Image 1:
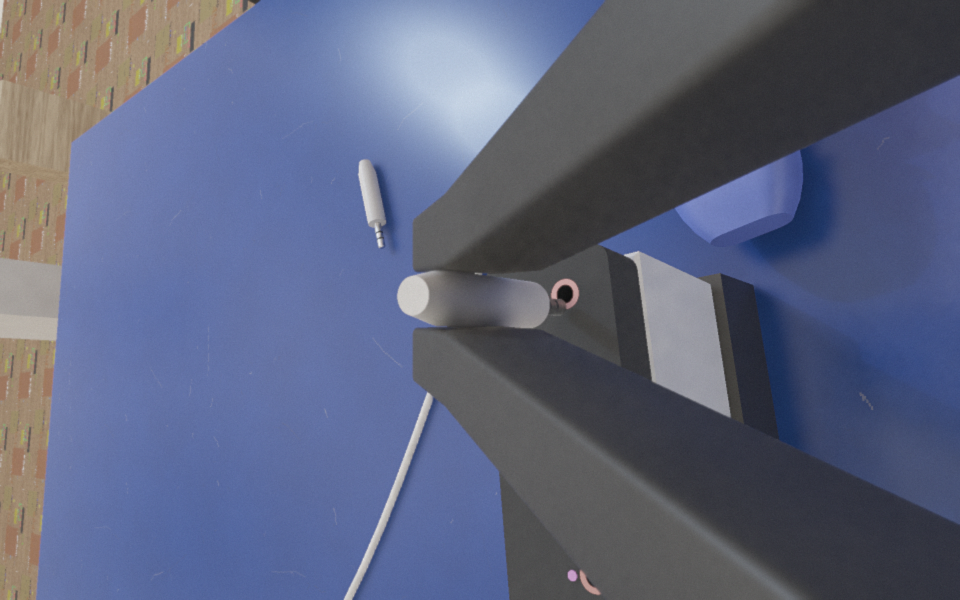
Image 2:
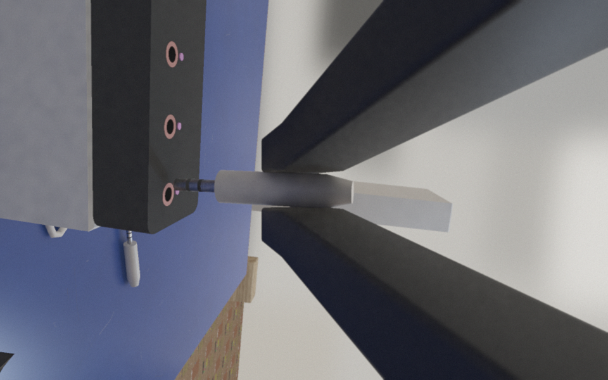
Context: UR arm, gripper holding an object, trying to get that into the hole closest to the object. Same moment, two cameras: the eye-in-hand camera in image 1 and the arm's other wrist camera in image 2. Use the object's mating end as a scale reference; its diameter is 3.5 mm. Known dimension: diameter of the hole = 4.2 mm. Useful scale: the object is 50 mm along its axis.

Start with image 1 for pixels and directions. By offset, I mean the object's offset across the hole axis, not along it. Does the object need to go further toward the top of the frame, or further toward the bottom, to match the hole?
Further toward the top

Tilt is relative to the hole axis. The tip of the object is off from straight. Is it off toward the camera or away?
away

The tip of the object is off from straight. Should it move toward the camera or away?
toward

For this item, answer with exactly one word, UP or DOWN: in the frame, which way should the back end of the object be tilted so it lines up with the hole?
UP

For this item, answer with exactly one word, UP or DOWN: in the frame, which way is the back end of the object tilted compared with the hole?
DOWN

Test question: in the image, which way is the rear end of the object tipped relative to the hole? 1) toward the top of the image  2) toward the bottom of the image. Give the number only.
2
